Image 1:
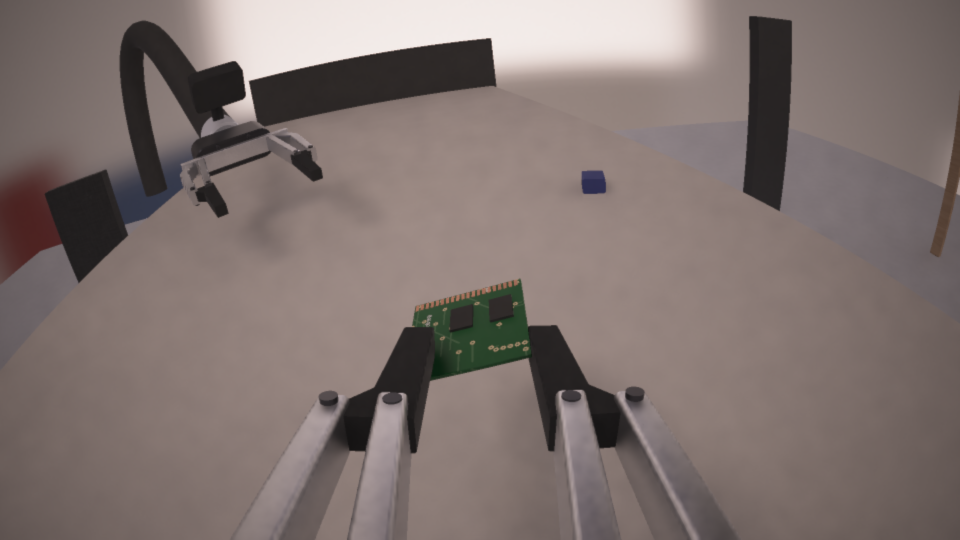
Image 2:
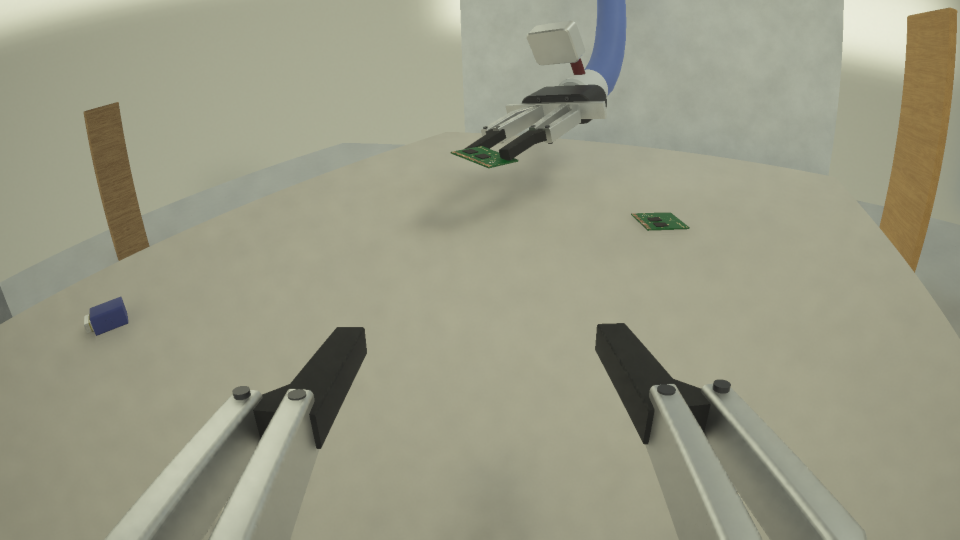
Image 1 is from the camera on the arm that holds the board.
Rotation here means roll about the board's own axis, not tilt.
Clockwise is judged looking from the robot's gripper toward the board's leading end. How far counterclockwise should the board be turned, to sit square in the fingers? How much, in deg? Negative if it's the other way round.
-17

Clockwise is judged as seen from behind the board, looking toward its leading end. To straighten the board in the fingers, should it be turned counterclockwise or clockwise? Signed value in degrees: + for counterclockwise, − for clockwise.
-17

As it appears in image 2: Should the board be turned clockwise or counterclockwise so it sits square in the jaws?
Counterclockwise

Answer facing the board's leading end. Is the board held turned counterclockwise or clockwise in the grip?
Clockwise
